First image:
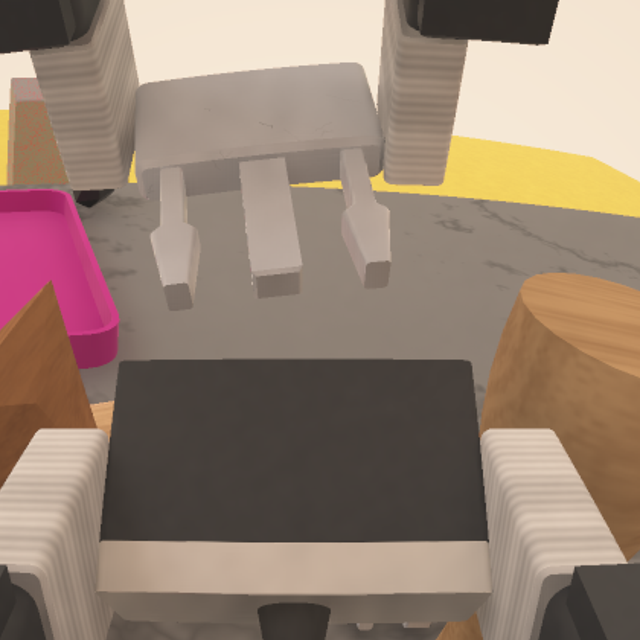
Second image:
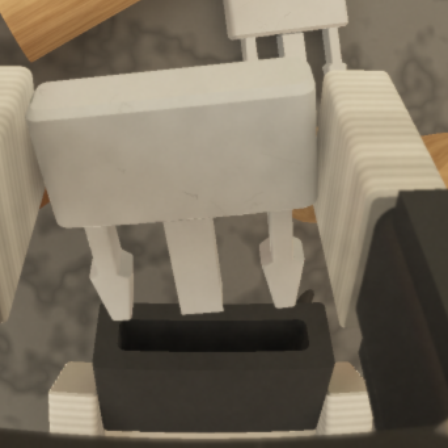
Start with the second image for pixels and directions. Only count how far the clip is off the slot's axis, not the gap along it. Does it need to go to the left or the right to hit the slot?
right

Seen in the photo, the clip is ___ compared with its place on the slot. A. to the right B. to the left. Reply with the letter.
B

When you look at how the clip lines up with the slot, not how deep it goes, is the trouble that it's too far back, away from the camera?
No

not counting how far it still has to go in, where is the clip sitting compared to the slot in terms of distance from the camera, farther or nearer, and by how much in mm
nearer, 3.5 mm

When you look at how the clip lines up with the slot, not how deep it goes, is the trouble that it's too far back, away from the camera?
No

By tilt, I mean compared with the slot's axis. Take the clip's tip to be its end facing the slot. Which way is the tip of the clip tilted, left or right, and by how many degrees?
Right, 7.6 degrees

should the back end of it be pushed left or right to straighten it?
right
